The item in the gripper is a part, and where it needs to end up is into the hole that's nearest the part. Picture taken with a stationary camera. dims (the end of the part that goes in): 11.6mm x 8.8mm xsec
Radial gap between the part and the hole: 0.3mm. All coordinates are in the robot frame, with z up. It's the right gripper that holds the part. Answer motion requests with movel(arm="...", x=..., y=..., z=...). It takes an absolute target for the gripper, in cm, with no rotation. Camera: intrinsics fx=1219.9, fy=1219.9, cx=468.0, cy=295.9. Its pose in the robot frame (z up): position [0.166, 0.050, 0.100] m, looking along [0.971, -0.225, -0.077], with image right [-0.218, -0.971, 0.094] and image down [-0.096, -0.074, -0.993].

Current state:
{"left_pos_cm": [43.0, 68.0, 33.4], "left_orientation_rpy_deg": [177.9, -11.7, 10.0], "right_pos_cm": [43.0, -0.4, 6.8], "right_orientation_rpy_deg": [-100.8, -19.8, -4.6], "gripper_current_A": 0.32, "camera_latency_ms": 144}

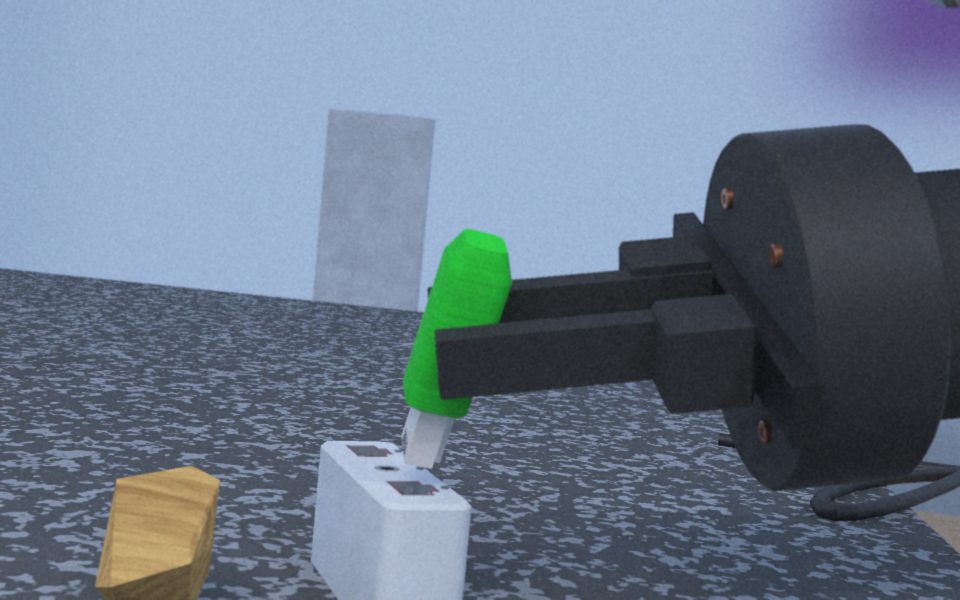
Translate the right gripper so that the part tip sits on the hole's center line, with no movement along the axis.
movel(arm="right", x=43.0, y=-0.3, z=6.8)

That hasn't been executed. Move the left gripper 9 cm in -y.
movel(arm="left", x=43.0, y=59.0, z=33.4)

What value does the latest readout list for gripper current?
0.32 A
